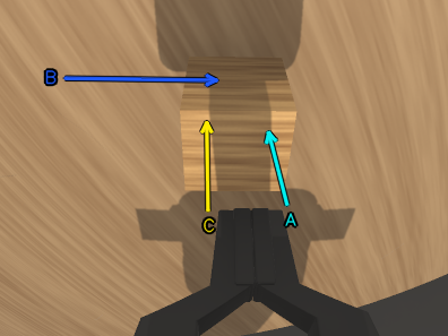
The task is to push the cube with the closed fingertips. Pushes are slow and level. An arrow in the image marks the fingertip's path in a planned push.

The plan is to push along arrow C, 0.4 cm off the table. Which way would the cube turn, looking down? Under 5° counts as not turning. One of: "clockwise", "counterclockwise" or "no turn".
clockwise
